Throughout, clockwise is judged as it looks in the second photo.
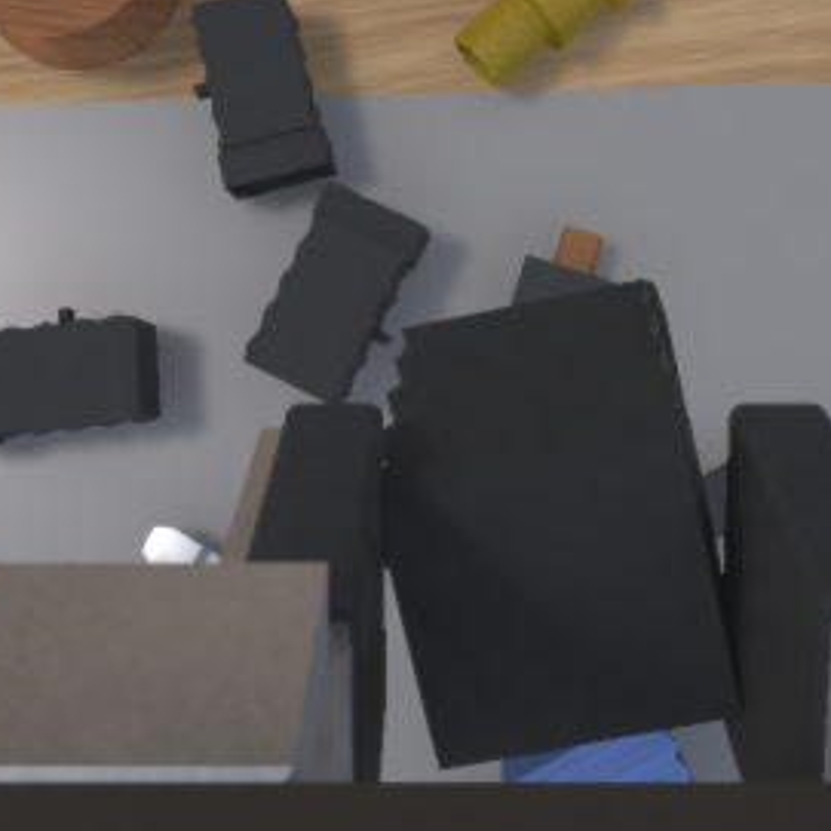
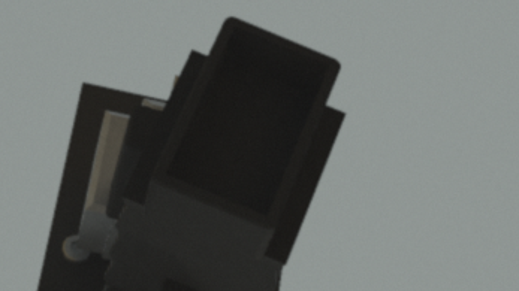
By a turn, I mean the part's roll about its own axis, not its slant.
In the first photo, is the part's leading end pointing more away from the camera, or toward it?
Away
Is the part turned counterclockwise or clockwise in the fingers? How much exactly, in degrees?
Clockwise, 12.9°
